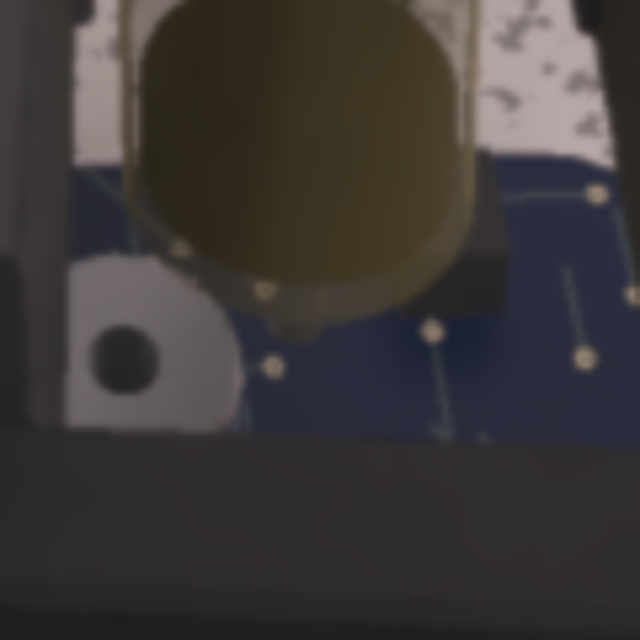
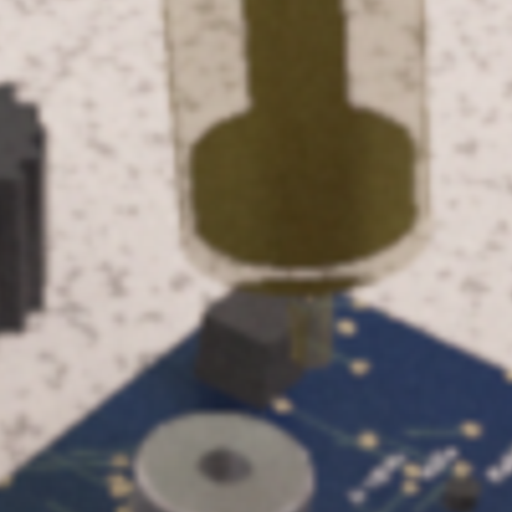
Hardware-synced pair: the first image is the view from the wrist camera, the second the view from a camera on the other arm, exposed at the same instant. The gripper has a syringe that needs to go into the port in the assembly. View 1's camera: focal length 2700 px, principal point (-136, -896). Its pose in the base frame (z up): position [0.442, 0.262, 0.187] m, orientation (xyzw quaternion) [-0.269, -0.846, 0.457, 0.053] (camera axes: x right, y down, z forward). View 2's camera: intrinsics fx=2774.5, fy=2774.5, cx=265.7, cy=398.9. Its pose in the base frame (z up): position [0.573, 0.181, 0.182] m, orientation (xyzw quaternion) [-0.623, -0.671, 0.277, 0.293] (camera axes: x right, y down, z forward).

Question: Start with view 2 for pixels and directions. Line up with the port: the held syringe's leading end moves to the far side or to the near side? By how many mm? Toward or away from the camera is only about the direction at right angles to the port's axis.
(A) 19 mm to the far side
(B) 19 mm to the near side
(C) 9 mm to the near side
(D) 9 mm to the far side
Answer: C
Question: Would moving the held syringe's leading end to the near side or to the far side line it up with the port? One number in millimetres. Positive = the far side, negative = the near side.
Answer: -9
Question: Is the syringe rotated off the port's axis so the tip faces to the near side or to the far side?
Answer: Near side
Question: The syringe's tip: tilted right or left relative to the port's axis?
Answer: Right
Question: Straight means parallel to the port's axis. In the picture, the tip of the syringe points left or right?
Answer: right
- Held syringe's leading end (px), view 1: (295, 321)
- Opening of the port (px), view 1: (123, 360)
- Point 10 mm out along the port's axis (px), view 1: (122, 274)
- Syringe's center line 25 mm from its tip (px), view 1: (297, 19)
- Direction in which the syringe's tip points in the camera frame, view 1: [0.06, 0.90, 0.43]
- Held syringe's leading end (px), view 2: (312, 357)
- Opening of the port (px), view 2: (225, 466)
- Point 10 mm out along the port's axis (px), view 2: (235, 373)
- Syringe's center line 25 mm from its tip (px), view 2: (298, 96)
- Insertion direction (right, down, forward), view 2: [-0.10, 0.78, 0.62]
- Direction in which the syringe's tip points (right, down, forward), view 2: [0.06, 0.84, 0.53]
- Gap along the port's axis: 6 mm
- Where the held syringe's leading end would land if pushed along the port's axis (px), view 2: (305, 412)
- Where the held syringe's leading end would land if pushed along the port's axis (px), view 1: (292, 372)
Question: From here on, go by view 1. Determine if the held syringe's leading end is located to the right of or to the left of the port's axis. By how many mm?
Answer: Right, 11 mm
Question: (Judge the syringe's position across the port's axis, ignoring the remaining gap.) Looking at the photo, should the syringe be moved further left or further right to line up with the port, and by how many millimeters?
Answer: Further left, 11 mm
